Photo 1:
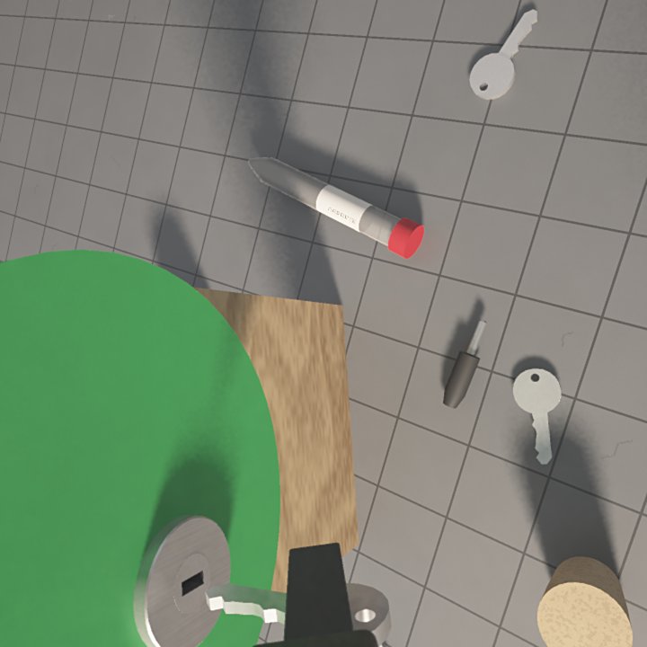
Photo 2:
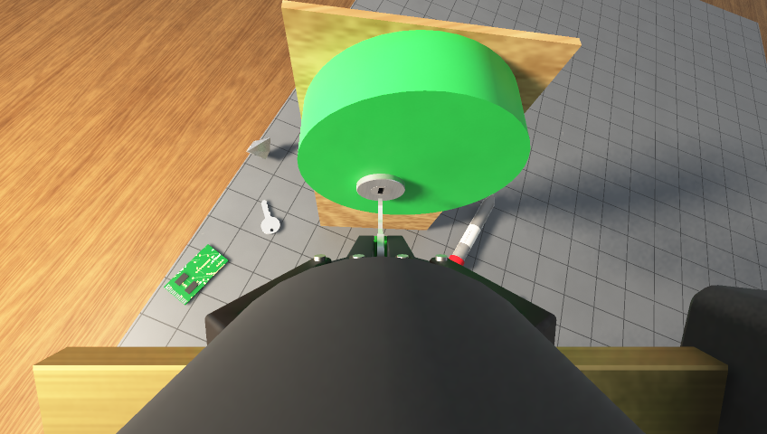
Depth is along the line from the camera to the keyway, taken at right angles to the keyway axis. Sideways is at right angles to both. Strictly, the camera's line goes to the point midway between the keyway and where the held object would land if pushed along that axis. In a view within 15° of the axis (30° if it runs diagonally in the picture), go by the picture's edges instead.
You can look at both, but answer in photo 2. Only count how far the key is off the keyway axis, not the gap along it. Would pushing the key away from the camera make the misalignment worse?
No
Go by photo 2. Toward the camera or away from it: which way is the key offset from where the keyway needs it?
Toward
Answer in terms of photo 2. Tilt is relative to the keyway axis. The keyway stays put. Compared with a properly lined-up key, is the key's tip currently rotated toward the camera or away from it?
The tip is rotated 2° away from the camera.
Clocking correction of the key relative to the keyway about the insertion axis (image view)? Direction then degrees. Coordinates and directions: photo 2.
CW 7 deg
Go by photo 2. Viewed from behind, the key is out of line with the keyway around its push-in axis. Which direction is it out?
Counterclockwise
